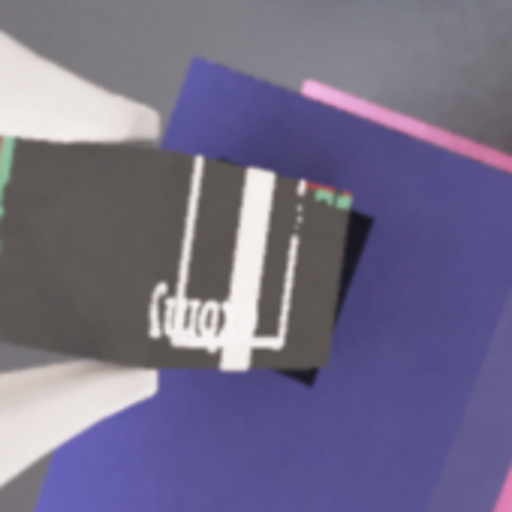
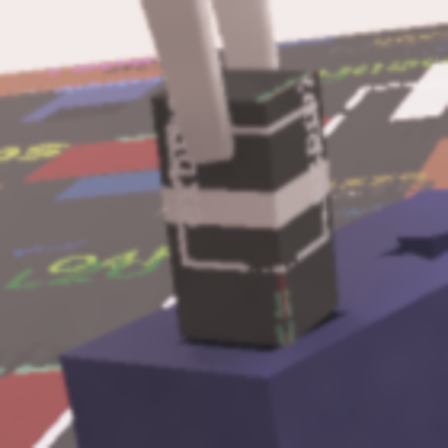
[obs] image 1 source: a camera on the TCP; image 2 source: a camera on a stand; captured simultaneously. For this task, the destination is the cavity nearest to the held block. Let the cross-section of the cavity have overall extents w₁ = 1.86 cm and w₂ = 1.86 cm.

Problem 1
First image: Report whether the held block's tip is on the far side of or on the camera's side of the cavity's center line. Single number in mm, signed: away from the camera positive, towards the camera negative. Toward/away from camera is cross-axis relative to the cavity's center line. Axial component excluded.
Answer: -0.1
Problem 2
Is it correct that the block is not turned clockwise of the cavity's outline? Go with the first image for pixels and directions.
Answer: Yes
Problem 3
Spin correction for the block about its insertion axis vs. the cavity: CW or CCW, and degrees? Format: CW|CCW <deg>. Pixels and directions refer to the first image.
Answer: CW 14
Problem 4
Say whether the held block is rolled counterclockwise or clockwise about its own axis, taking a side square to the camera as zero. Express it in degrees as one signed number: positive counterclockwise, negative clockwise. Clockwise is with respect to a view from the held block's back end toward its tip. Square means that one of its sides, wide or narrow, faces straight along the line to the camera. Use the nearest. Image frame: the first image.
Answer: -2
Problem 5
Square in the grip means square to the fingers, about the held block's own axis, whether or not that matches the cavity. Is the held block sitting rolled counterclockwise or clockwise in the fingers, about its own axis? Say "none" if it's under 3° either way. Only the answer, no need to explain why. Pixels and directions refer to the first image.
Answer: Clockwise
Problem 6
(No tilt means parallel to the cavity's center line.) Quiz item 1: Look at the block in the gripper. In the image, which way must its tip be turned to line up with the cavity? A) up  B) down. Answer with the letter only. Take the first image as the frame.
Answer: A
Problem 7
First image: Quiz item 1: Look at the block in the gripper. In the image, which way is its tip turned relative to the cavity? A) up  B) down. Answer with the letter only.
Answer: B
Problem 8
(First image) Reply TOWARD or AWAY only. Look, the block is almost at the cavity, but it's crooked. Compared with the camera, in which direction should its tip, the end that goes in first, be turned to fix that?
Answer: AWAY
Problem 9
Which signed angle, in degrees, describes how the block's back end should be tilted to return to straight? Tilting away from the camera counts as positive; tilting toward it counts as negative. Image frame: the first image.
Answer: -5°
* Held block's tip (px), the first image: (261, 269)
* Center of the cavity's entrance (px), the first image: (264, 270)
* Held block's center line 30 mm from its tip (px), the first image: (105, 250)
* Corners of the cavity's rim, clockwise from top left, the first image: (218, 156), (375, 218), (312, 388), (159, 320)
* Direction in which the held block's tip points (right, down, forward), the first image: [0.32, 0.09, 0.94]
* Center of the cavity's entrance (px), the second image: (263, 327)
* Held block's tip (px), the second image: (260, 320)
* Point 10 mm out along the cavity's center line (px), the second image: (252, 263)
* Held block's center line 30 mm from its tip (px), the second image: (240, 123)
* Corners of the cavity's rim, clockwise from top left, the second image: (175, 343), (256, 304), (350, 312), (270, 352)
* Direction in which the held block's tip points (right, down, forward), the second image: [0.06, 0.92, 0.39]
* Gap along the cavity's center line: 1.2 mm
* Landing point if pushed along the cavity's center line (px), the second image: (262, 328)
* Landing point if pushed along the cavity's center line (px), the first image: (265, 269)
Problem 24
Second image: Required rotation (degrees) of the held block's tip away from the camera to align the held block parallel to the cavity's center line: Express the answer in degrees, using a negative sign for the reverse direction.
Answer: -4
